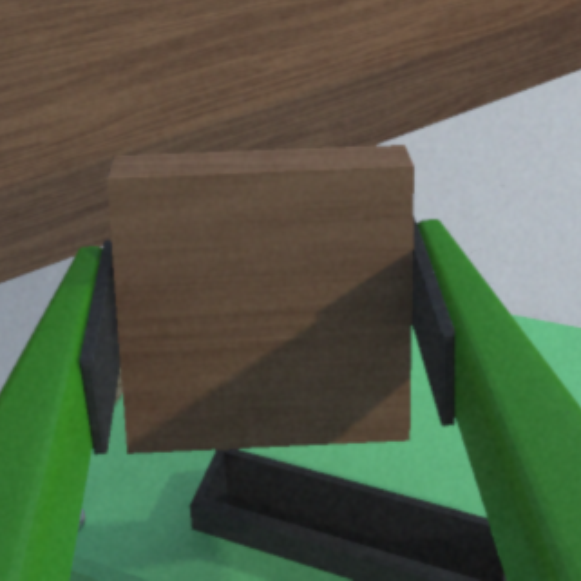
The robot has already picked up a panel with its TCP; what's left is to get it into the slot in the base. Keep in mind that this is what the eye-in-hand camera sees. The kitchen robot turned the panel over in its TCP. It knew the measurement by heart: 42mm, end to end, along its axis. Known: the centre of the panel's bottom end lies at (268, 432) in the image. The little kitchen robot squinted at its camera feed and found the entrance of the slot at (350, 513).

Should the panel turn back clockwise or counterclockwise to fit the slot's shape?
clockwise
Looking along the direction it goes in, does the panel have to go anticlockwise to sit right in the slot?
No
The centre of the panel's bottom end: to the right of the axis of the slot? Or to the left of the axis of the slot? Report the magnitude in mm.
11.1 mm left
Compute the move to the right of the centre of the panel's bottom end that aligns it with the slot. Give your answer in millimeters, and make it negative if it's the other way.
11.1
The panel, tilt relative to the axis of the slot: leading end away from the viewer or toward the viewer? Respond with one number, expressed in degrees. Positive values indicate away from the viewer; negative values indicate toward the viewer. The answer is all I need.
-3
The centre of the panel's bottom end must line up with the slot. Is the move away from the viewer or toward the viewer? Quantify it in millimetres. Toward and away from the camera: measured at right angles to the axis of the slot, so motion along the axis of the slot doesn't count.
4.5 mm toward
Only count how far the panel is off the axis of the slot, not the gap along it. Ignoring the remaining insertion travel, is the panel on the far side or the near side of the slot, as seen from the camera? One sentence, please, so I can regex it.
It is on the far side.
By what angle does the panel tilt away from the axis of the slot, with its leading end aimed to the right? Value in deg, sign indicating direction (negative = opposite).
-1
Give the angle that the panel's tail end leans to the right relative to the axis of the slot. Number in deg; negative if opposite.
1
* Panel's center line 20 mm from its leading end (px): (264, 309)
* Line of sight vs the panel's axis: 47°
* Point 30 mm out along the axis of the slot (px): (345, 334)
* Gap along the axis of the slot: 9.8 mm
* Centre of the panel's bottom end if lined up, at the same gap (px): (349, 457)
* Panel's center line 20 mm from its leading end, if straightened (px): (260, 313)
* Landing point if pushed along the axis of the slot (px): (271, 486)
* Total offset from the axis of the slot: 12.0 mm
